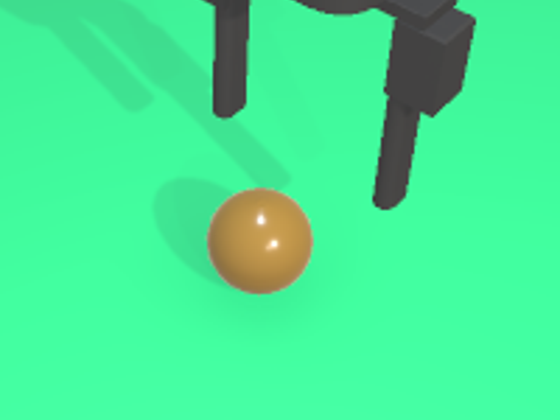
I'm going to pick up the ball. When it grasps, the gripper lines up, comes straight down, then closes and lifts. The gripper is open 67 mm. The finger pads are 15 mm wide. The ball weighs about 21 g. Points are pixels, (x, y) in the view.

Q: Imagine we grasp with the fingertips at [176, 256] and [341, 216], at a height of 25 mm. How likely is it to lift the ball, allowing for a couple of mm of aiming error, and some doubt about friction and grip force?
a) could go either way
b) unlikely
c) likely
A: c
